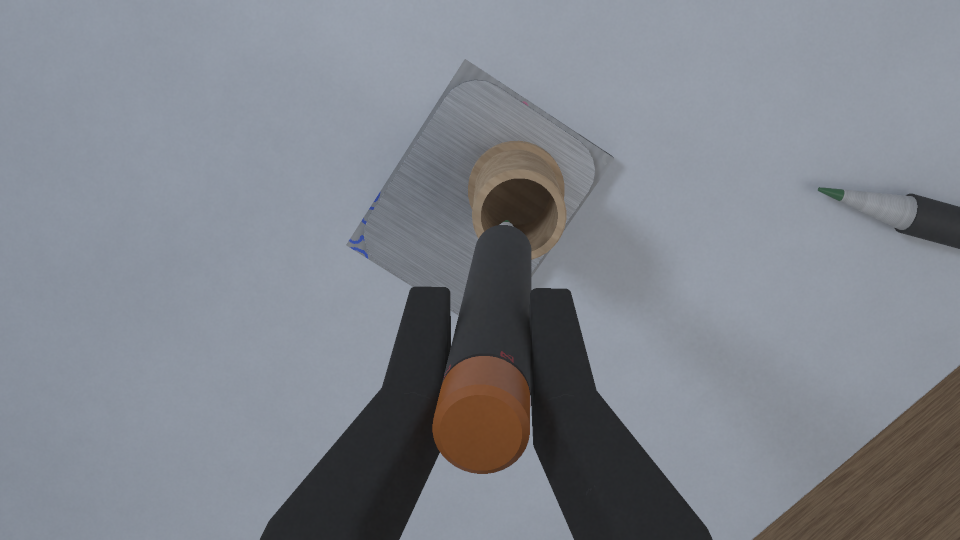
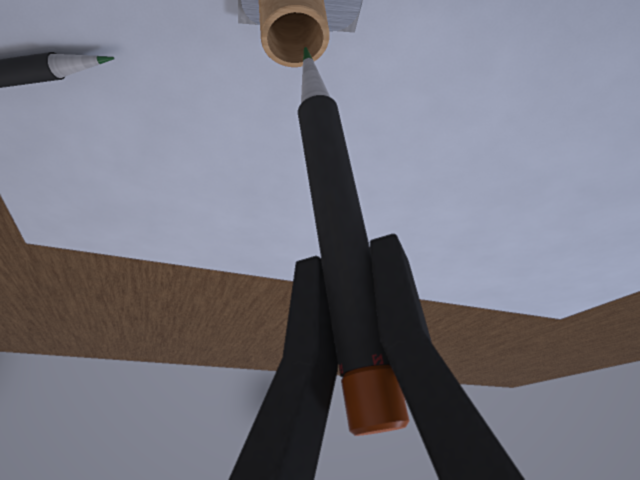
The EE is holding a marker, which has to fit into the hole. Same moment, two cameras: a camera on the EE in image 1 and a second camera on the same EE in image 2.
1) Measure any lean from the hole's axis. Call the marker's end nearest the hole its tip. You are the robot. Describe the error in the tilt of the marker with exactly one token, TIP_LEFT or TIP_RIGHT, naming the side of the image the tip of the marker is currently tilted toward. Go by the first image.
TIP_RIGHT

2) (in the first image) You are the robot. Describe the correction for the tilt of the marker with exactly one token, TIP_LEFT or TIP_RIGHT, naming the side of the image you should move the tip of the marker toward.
TIP_LEFT

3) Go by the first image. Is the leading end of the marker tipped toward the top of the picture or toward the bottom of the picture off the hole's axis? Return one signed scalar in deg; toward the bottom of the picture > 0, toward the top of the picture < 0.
0

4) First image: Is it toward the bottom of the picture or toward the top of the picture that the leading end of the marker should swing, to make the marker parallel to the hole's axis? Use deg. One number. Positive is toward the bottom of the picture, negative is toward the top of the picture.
0
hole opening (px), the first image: [519, 216]
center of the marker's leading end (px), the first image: [506, 222]
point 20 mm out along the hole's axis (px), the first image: [521, 234]
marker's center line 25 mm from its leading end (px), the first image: [503, 247]
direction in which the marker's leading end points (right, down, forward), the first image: [0.06, -0.27, 0.96]
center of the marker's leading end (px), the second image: [305, 48]
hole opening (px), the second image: [295, 39]
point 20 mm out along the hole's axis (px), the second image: [300, 78]
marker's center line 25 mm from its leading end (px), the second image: [315, 99]
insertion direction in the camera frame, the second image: [-0.10, -0.88, 0.46]
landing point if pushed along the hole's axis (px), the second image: [303, 35]
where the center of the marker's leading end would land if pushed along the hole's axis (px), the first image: [506, 216]

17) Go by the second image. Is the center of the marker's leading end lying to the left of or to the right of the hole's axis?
right

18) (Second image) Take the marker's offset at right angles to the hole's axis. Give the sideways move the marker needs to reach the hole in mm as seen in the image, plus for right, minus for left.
-3 mm

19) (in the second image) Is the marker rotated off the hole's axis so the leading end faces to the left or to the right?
left

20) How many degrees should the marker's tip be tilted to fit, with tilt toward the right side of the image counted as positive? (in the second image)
2°
